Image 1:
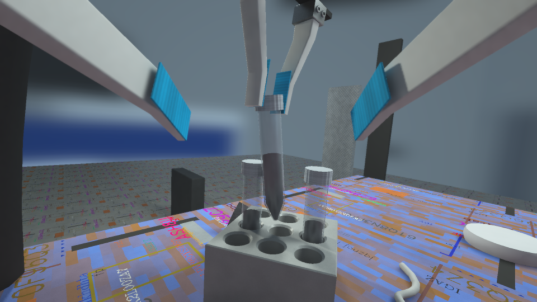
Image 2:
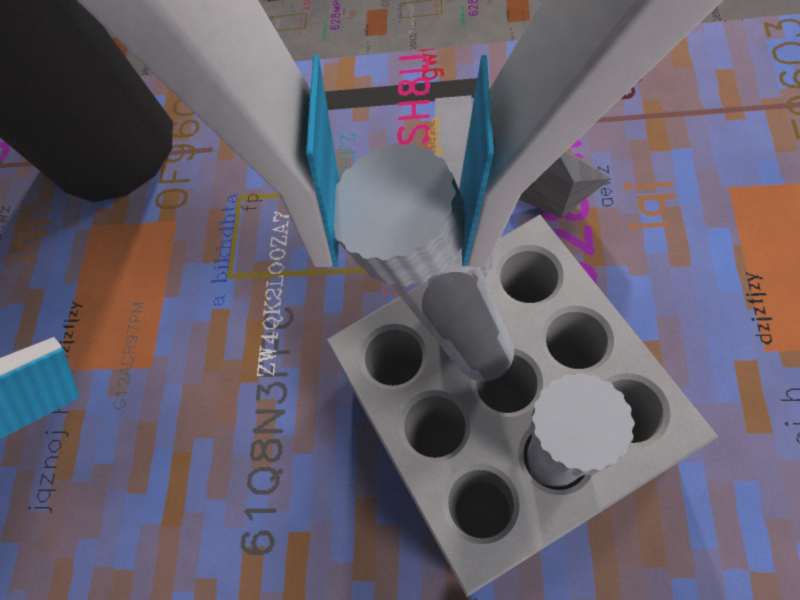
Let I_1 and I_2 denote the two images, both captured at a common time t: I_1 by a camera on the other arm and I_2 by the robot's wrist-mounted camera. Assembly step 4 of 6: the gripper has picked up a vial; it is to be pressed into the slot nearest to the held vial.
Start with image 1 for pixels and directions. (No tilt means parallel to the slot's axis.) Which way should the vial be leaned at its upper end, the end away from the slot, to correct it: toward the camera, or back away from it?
Back away from it
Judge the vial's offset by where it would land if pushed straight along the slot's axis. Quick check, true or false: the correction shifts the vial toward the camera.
False
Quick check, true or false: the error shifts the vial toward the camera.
True
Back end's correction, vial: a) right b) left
a
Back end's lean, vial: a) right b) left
b
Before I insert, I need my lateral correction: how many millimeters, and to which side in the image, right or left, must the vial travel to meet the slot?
5.5 mm, right
